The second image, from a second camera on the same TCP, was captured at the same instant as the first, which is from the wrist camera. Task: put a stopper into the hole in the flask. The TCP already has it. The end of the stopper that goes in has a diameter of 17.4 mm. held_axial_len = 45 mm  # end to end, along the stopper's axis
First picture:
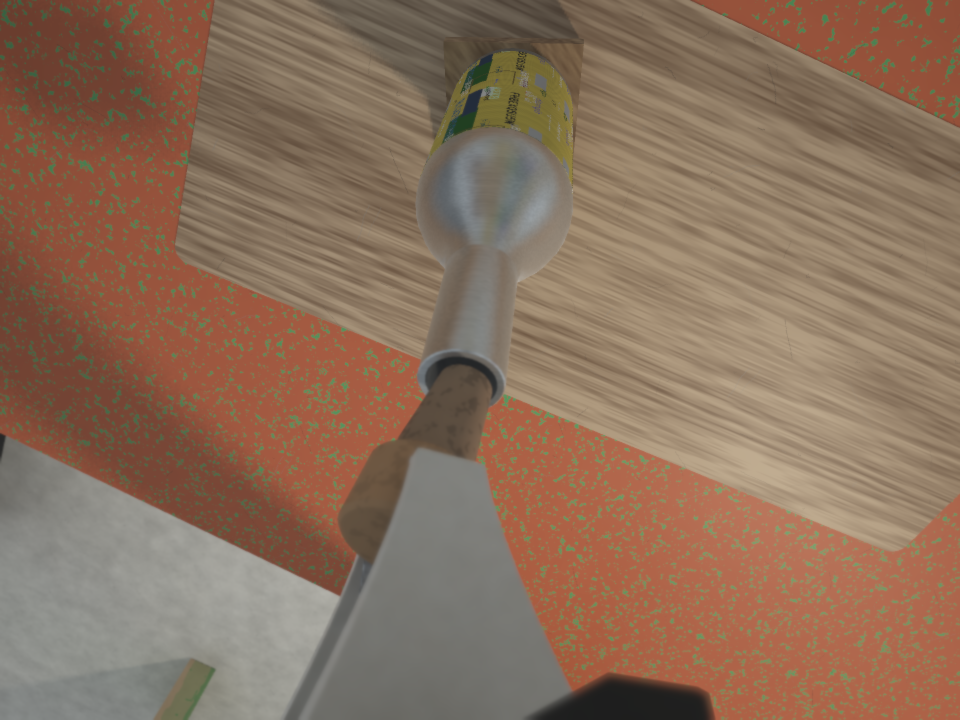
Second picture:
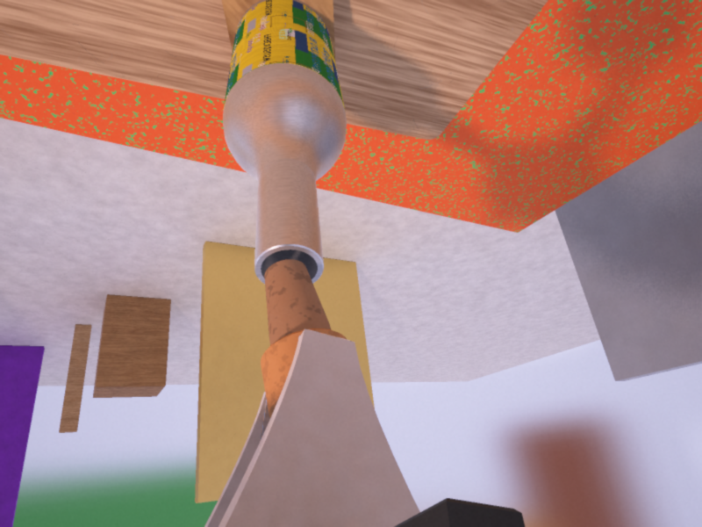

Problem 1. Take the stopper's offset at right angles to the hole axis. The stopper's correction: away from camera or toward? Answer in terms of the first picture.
Away from the camera.
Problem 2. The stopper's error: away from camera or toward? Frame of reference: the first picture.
Toward the camera.
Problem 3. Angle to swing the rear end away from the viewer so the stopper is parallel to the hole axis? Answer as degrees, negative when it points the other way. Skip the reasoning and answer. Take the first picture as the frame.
+1
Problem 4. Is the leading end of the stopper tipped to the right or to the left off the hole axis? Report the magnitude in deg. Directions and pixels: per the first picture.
right, 10°
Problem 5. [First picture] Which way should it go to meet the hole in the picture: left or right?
Left
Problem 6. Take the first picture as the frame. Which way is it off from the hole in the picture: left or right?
Right
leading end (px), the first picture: [465, 386]
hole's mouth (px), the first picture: [461, 383]
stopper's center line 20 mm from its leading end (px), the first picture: [438, 447]
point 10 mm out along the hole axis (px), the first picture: [455, 414]
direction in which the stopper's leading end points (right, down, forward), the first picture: [0.27, -0.63, 0.73]
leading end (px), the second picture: [285, 273]
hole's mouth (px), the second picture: [289, 269]
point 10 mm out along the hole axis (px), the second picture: [290, 294]
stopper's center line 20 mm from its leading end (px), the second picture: [298, 326]
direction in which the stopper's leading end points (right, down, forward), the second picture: [-0.27, -0.74, 0.62]
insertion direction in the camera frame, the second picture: [-0.11, -0.73, 0.67]
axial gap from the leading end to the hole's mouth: 1.3 mm
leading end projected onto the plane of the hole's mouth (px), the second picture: [285, 270]
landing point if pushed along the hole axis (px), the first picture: [465, 382]
